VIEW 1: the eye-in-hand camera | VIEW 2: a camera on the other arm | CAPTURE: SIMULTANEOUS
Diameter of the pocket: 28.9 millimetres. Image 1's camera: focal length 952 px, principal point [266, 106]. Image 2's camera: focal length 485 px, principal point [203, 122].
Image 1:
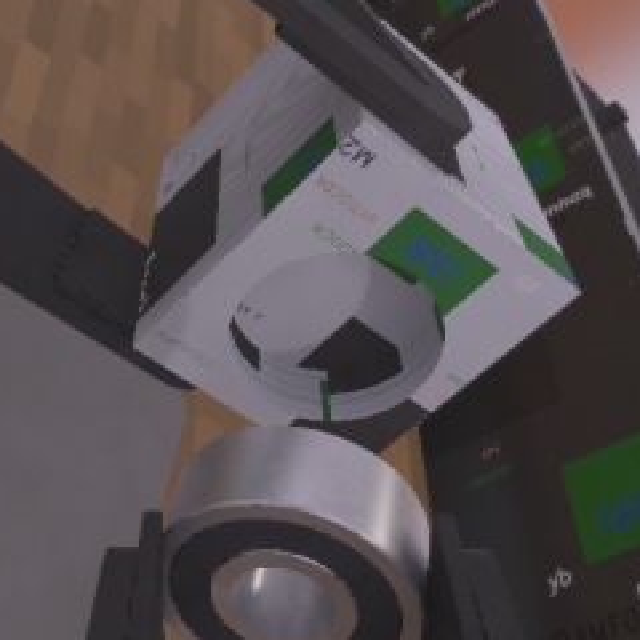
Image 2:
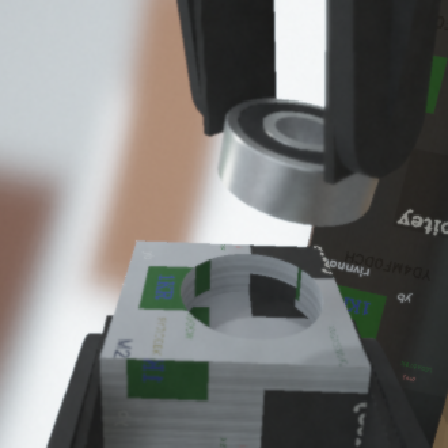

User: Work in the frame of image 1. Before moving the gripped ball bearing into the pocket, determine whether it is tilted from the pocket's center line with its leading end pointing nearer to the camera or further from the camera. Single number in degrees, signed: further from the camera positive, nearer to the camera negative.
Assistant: 2
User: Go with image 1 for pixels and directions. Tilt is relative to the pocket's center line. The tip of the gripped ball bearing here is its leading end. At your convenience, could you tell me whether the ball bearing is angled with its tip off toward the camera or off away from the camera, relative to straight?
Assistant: Away
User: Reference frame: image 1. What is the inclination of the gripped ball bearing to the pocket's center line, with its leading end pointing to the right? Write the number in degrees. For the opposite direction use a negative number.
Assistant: 12
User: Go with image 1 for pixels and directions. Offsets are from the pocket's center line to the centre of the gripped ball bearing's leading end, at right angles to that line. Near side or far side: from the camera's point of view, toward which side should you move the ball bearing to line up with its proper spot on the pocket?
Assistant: Near side
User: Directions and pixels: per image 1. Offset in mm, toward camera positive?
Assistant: -3 mm
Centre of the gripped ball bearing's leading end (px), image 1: [299, 523]
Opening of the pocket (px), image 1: [336, 341]
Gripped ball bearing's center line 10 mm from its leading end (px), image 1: [282, 604]
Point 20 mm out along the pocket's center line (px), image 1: [349, 460]
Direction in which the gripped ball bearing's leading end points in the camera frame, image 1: [0.20, -0.43, 0.88]
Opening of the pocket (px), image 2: [251, 290]
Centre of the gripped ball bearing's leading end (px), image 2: [292, 178]
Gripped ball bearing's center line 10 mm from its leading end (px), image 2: [305, 130]
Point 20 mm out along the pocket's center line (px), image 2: [256, 200]
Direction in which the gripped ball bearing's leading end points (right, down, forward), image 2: [-0.14, 0.90, 0.42]
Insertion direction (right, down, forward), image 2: [-0.02, 0.96, 0.26]
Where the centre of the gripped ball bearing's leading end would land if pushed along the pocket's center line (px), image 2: [283, 299]
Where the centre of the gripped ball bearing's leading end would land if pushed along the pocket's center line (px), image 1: [291, 360]
